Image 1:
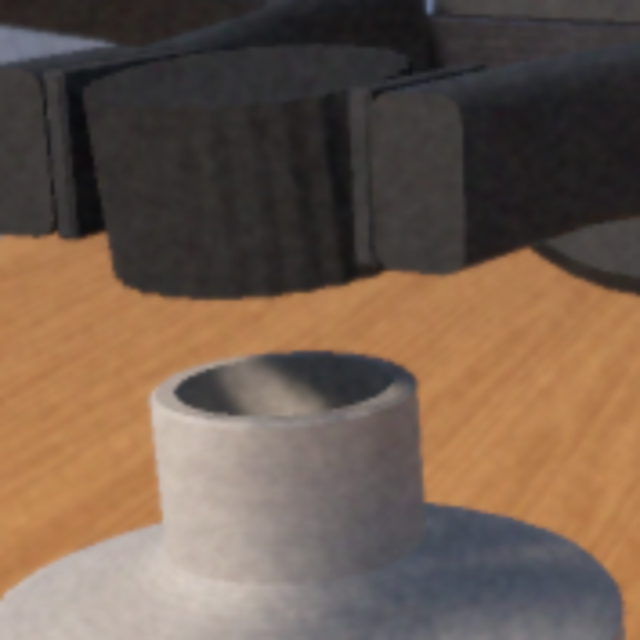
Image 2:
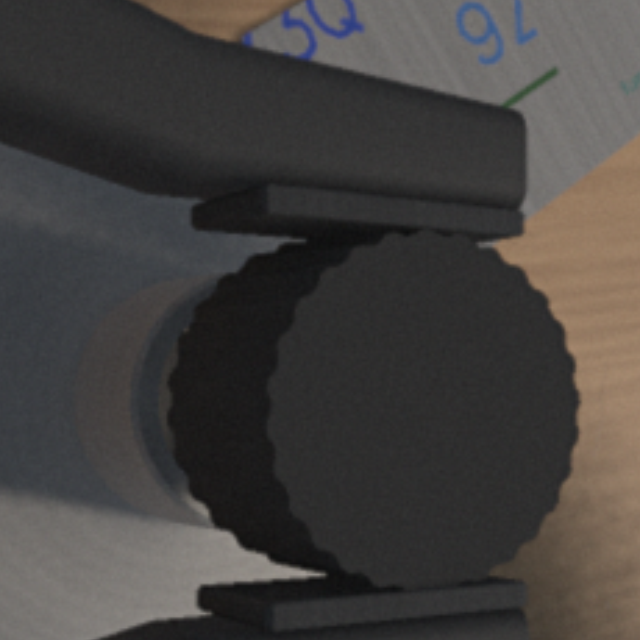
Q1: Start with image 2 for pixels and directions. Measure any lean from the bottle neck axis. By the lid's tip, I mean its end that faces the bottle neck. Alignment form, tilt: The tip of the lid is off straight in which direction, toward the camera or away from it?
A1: The tip is off straight by 4° toward the camera.
